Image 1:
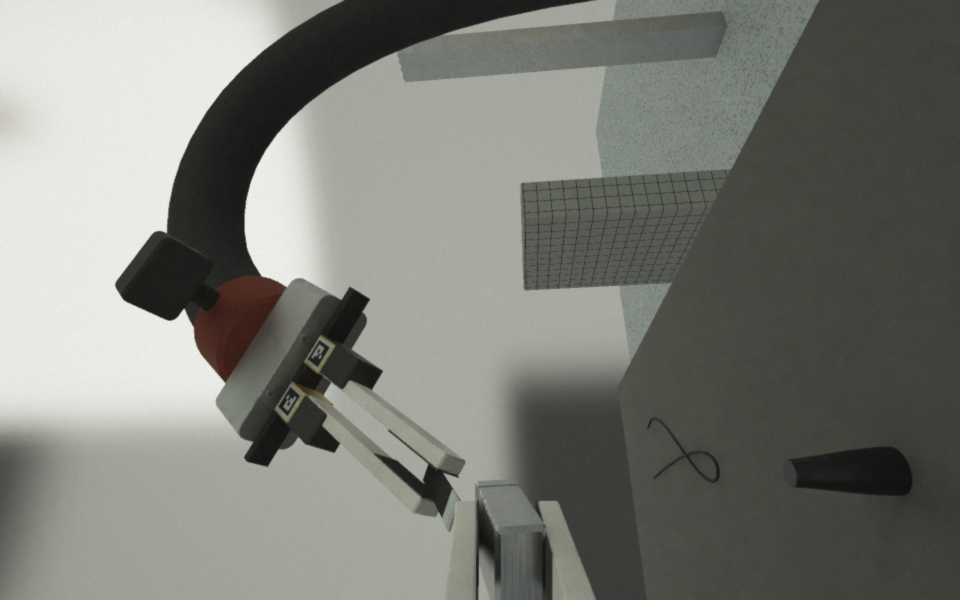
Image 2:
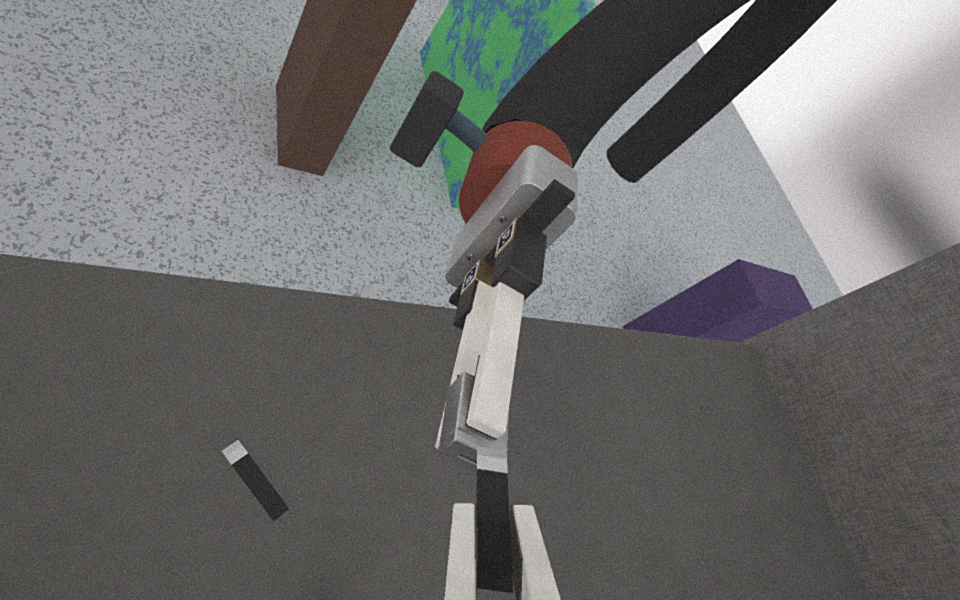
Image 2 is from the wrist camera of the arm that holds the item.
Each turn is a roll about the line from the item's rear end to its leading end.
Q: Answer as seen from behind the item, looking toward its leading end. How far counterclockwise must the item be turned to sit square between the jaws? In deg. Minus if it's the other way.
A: 11

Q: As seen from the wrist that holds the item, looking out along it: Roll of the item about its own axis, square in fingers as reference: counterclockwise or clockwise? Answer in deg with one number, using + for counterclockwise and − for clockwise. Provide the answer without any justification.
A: -11

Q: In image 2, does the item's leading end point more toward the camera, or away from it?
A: Away

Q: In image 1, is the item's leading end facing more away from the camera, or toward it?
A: Toward
